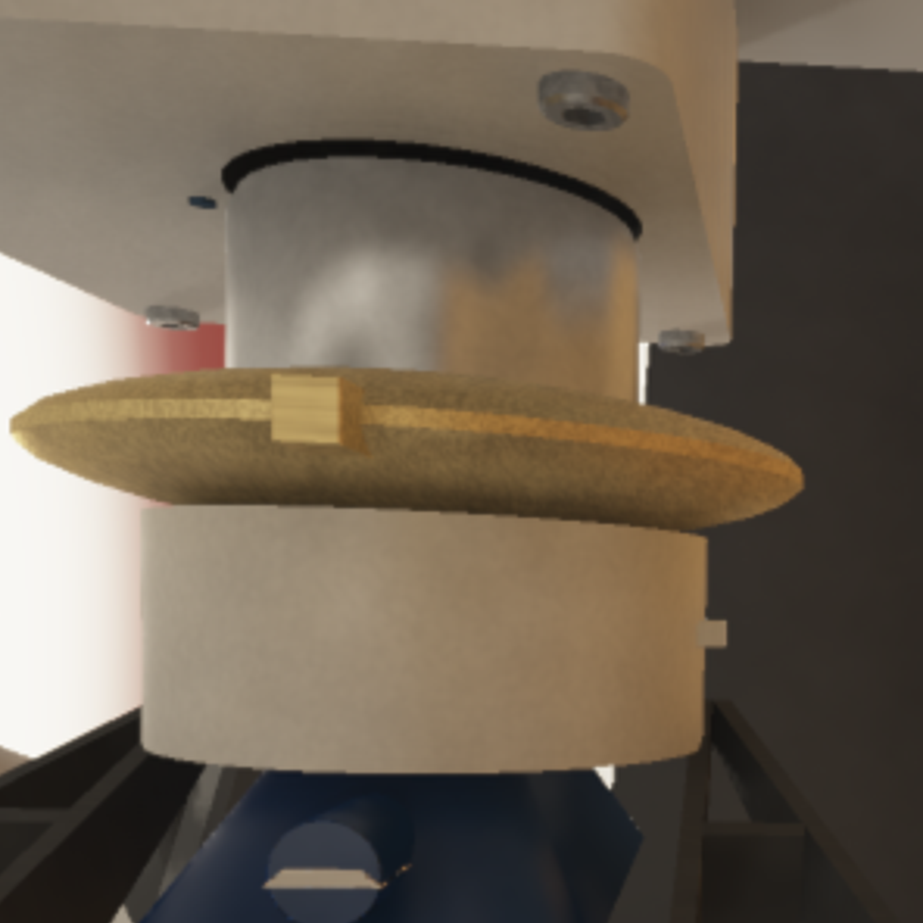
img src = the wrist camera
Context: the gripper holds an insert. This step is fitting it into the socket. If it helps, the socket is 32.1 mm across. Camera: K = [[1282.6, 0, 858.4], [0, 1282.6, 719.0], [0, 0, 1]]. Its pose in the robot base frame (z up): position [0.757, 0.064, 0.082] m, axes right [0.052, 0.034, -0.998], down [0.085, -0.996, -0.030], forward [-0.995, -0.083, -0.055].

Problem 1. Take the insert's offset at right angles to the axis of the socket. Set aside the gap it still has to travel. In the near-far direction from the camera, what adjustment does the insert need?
Move it farther from the camera.

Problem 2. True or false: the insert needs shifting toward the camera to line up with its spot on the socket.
False

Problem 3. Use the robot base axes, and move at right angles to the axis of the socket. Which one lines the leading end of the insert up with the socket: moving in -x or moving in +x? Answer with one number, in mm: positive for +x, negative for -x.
-3.1

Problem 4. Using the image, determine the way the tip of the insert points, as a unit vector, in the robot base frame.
[0.00, 1.00, 0.00]

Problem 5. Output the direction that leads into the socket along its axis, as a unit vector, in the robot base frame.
[0.00, 1.00, 0.00]

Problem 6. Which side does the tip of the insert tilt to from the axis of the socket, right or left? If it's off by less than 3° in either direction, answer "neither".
neither

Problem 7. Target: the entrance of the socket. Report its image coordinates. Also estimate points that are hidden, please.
(441, 212)

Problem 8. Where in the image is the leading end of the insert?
(443, 223)

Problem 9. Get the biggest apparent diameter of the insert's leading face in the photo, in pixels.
398 px

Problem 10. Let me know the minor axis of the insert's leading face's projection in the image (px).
104 px

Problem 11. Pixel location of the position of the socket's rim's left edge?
(223, 185)

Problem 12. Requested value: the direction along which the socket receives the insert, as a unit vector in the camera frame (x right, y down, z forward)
[0.03, -1.00, -0.08]

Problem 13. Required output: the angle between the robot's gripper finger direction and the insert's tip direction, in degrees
66°

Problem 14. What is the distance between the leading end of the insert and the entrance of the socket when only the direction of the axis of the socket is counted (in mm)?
1.8 mm

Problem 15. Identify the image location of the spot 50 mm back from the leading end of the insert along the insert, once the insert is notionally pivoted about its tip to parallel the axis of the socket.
(439, 851)

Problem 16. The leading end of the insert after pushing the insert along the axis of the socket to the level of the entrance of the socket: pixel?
(443, 200)
